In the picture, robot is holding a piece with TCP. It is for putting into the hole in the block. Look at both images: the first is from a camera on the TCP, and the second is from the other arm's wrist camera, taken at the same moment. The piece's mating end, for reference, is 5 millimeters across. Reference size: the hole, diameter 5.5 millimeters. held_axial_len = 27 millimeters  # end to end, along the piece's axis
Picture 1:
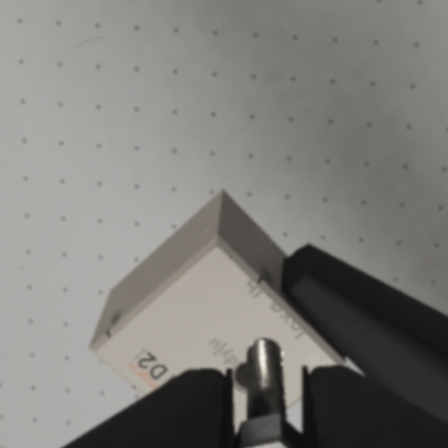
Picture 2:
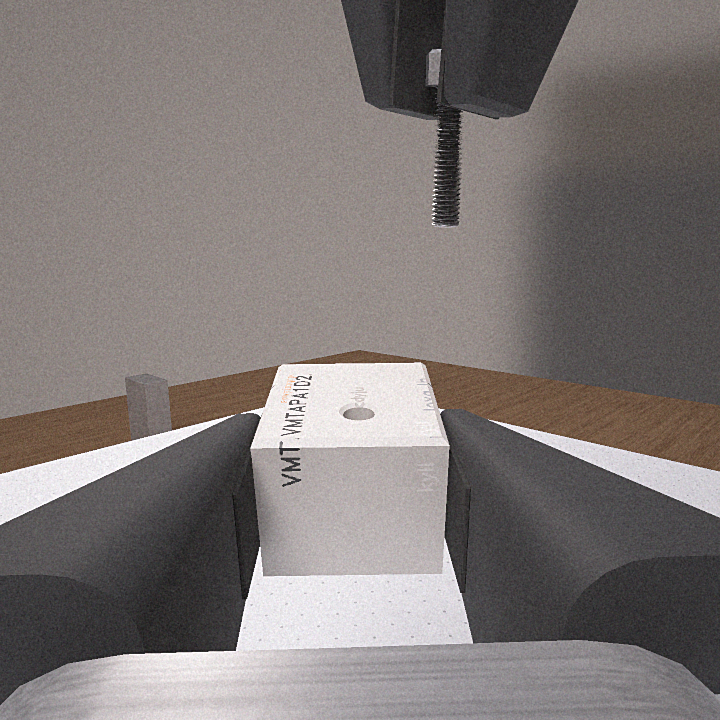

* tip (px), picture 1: (264,352)
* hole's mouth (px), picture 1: (249,377)
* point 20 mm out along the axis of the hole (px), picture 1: (248,439)
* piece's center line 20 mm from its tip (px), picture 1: (267,435)
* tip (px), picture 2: (445,225)
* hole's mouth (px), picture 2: (358,411)
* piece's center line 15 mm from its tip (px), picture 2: (449,132)
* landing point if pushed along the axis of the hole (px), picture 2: (438,378)
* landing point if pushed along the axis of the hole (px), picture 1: (263,271)
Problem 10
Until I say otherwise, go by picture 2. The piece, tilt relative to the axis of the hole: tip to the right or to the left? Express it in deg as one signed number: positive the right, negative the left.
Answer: 0
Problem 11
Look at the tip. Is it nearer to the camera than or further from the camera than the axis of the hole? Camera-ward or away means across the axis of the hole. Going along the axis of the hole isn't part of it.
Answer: further
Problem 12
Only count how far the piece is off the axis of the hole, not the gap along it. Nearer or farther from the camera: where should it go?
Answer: nearer
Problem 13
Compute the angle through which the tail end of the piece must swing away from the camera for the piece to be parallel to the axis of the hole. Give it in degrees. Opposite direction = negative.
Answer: +1
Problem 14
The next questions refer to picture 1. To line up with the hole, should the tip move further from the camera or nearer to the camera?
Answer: further
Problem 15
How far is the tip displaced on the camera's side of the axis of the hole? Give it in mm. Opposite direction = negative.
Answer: +20.3
